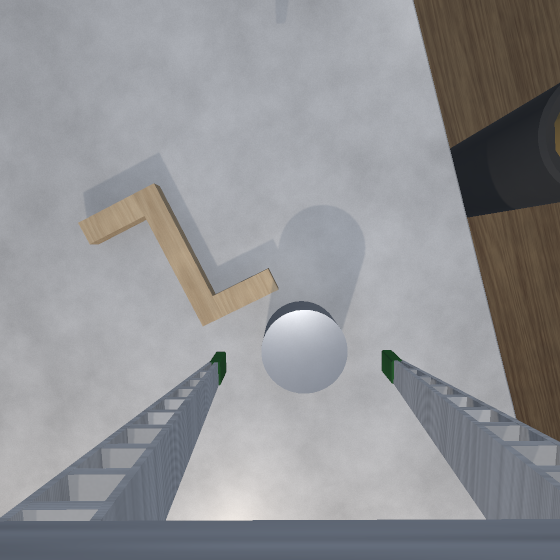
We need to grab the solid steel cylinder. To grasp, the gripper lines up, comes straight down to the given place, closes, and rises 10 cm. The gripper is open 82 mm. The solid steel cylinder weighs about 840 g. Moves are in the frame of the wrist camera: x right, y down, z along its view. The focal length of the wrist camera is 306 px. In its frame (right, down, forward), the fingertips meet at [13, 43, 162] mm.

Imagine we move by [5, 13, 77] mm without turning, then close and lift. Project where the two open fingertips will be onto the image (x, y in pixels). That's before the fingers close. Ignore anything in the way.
[249, 351] and [354, 350]

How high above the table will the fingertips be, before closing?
15 mm

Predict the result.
It's held firmly, and lifts cleanly.
